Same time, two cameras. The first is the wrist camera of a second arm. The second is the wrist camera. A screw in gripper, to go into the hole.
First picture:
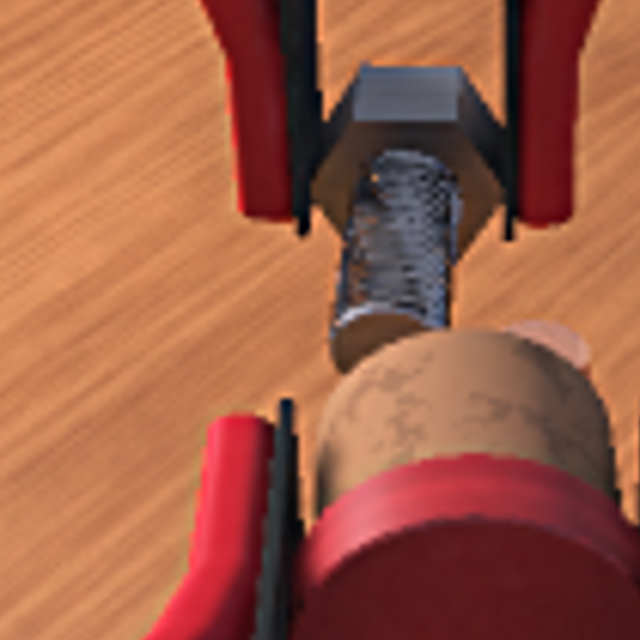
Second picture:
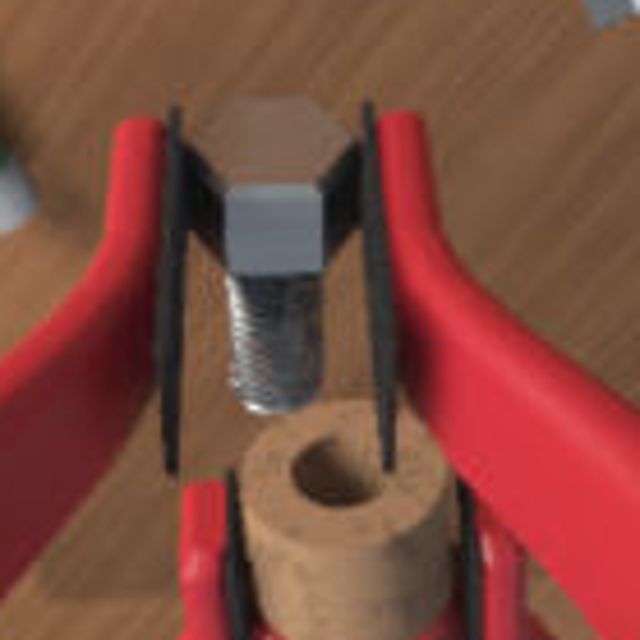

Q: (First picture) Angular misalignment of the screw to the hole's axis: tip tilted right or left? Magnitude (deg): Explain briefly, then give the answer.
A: Tip at (387, 354)
30 mm back along its center line: (411, 147)
If it were straight, that would be at (386, 168)
The difference has a component of 26.4 px right
At about 10.91 px/mm, that's 26.4 / 10.91 = 2.4 mm
Its tail end leans asin(2.4 / 30) = 5° that way, so its tip points left
=> left, 5°
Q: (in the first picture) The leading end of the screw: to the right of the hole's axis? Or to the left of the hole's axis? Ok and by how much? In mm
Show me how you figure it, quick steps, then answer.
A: Tip at (387, 354), hole at (463, 449)
Gap along the axis ≈ 13.2 mm
Pushed straight in, it lands at (387, 452)
Its miss has a component of 76.4 px left
Scale that way ≈ 13.07 px/mm
Offset = 76.4 / 13.07 = 5.8 mm
=> left, 5.8 mm
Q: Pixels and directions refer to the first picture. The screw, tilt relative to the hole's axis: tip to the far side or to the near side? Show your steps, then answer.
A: Tip at (387, 354)
30 mm back along its center line: (411, 147)
If it were straight, that would be at (386, 168)
The difference has a component of 21.6 px to the near side
At about 9.43 px/mm, that's 21.6 / 9.43 = 2.3 mm
Its tail end leans asin(2.3 / 30) = 4° that way, so its tip points to the far side
=> far side
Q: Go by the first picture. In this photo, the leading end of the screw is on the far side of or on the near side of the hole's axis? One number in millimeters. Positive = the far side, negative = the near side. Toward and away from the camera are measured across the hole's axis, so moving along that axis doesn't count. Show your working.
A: The first picture: tip at (387, 354), hole at (463, 449)
The second picture: tip at (277, 383), hole at (342, 470)
Let g be the gap along the axis, d the offset away from the first picture's camera, and s the offset to the right in the first picture
s ≈ -5.8 mm
In the first picture it looks 8.1 mm out along the axis: 0.61 g - 0.79 d - 0.02 s = 8.1
In the second picture it looks 9.6 mm out along the axis: 0.72 g + 0.7 d - 0.02 s = 9.6
Solving: g = 13.1 mm, d = 0.0 mm
=> 0.0
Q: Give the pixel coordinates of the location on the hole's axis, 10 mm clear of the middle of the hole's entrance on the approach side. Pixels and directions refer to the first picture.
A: (460, 374)
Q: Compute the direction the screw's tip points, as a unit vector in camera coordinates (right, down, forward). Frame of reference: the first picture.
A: [-0.07, 0.66, -0.75]
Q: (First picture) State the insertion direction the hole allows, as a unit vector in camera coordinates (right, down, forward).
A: [0.01, 0.60, -0.80]
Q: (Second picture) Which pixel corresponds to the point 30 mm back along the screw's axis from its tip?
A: (272, 161)
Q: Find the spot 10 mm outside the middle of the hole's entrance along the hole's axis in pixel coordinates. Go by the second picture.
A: (335, 402)
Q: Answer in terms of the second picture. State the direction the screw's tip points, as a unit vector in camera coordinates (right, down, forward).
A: [0.03, 0.81, 0.58]
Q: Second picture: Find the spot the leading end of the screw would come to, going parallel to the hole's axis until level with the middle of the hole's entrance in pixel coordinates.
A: (289, 473)
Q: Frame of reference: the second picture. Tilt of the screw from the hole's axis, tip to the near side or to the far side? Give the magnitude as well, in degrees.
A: far side, 5°
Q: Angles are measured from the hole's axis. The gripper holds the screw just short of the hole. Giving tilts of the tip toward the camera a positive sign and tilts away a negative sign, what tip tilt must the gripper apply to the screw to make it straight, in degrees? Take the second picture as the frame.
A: +5°
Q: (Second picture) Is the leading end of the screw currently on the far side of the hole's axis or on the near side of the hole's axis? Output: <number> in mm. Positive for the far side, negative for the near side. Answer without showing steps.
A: 0.4
